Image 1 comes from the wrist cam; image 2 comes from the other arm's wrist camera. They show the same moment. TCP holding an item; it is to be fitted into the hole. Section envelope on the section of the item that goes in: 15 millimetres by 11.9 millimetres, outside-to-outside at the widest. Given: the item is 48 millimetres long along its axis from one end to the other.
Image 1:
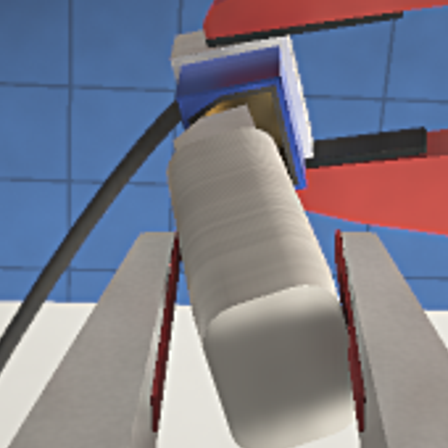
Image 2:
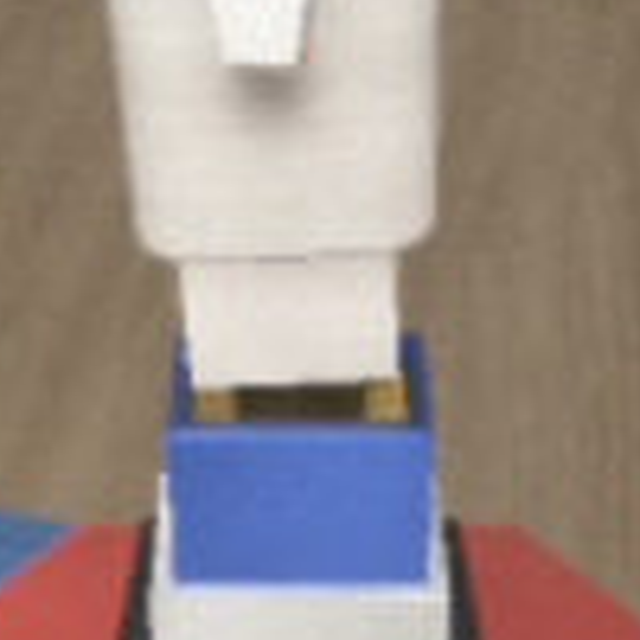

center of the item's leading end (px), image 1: [220, 158]
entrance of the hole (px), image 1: [242, 144]
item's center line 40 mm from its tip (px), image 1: [270, 324]
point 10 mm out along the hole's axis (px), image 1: [241, 176]
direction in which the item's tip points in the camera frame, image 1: [-0.18, -0.34, 0.92]
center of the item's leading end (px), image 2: [292, 336]
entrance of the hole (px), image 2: [300, 380]
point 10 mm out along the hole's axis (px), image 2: [300, 258]
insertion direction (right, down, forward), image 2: [0.01, 0.83, 0.56]
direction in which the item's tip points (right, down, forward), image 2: [0.06, 0.72, 0.70]
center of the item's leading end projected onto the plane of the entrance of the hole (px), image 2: [292, 358]
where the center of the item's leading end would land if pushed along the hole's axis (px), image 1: [220, 152]
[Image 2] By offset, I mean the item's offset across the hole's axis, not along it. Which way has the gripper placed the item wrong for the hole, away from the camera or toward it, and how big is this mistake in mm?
Away from the camera, 4 mm.
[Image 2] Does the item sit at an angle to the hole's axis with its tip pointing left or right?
right
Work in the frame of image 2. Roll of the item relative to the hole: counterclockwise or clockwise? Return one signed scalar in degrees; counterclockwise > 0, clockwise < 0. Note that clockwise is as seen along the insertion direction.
1
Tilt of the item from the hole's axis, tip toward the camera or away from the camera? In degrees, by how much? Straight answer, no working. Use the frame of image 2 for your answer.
away, 10°
